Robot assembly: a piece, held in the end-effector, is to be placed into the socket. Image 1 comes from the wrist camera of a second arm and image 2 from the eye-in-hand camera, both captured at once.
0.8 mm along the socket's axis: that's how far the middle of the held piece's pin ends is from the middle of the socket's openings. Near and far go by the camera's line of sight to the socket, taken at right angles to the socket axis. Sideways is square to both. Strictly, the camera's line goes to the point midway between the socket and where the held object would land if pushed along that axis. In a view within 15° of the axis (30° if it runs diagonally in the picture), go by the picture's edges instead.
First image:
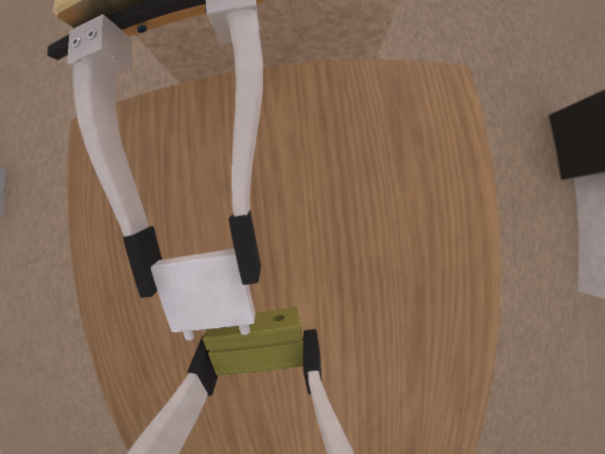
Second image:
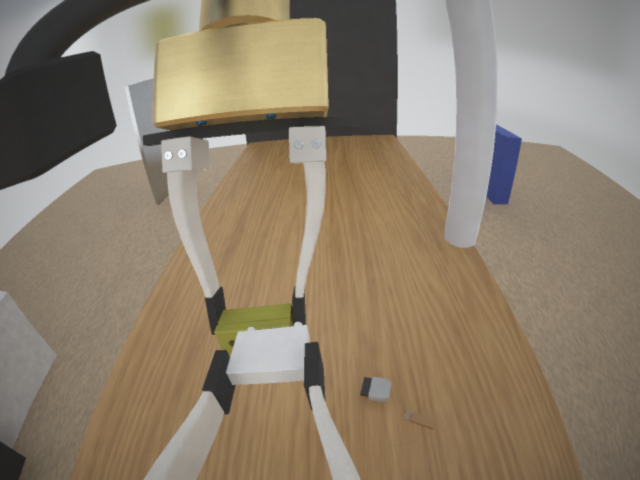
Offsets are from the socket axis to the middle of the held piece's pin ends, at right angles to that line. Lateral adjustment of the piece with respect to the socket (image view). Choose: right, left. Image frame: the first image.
Right
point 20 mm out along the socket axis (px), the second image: [248, 368]
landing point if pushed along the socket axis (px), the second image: [274, 326]
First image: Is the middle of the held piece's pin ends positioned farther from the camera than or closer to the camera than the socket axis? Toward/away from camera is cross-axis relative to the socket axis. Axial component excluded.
closer
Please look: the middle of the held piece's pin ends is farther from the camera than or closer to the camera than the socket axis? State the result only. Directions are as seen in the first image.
closer
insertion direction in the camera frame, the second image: [-0.03, -0.38, 0.92]
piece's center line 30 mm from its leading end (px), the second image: [268, 368]
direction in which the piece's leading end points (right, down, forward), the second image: [-0.03, -0.39, 0.92]
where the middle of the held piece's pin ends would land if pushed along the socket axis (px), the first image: [217, 337]
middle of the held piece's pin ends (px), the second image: [274, 327]
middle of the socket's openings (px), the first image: [251, 321]
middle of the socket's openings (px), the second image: [254, 342]
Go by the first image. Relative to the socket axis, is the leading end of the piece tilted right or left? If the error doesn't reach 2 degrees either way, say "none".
none
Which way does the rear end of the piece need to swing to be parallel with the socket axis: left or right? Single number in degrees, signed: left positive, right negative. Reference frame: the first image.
0
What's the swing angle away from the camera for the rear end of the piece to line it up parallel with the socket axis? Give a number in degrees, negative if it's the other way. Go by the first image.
0
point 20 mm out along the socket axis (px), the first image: [241, 281]
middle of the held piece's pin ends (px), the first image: [217, 336]
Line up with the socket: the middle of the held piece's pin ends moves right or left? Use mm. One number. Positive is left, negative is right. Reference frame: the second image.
9
